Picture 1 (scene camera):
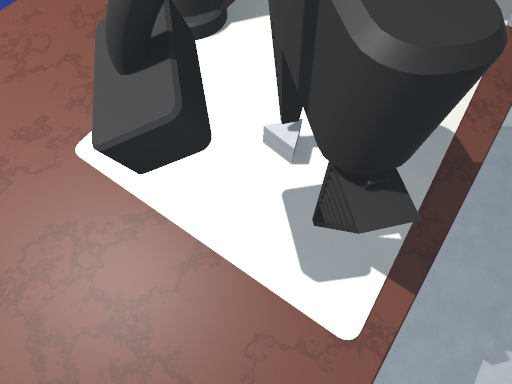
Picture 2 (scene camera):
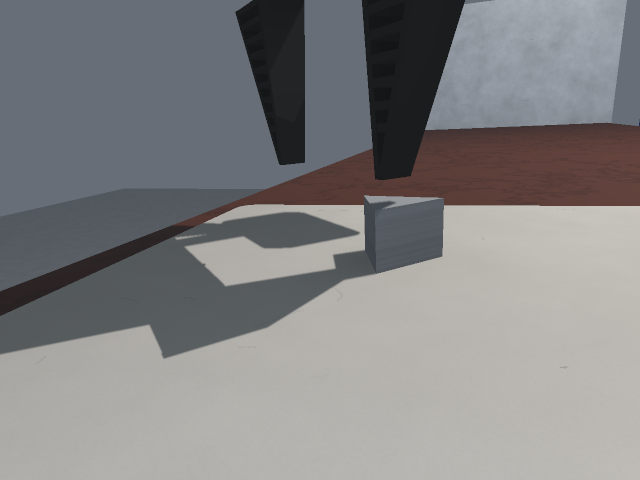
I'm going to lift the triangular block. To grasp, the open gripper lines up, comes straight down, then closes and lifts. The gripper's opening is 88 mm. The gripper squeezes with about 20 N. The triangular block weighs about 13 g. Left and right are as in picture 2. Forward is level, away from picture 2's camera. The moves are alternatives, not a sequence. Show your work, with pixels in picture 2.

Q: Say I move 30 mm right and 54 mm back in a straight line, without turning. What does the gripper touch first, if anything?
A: Path of the gripper's tip: [333, 169] to [416, 181]
Height above the table: 37 mm to 37 mm
Nothing is in the way.
Answer: Nothing

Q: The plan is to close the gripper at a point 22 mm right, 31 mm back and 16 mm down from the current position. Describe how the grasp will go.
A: Open fingertips: [334, 198] and [465, 230]
Their height above the table: 21 mm
Way in: clear.
The fingers overlap it by 6 mm from their tips.
Width at the pads: 28 mm
Once gripped, the pads press on it head-on.
Weight: about 13 g
Center of mass: [394, 230], 4 mm horizontally from the middle of where it's gripped
The pads can hold that.
Answer: It's held firmly, and lifts cleanly.

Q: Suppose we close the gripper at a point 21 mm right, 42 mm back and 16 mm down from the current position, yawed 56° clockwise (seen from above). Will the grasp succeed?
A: Open fingertips: [347, 246] and [415, 197]
Their height above the table: 21 mm
Way in: clear.
The fingers overlap it by 5 mm from their tips.
Width at the pads: 29 mm
Once gripped, the pads press on it head-on.
Weight: about 13 g
Center of mass: [394, 230], 3 mm horizontally from the middle of where it's gripped
The pads can hold that.
Answer: Yes

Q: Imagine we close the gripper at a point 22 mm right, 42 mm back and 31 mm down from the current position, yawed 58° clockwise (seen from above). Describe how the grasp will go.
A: Open fingertips: [349, 287] and [419, 225]
Their height above the table: 6 mm
Way in: clear.
The fingers overlap it by 20 mm from their tips.
Width at the pads: 29 mm
Once gripped, the pads press on it head-on.
Weight: about 13 g
Center of mass: [394, 230], 4 mm horizontally from the middle of where it's gripped
The pads can hold that.
Answer: It's held firmly, and lifts cleanly.

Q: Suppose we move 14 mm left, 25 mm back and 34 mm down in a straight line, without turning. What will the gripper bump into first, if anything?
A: Path of the gripper's tip: [333, 169] to [308, 248]
Height above the table: 37 mm to 3 mm
After 15 mm, a finger hits the triangular block at [374, 211].
Answer: The triangular block
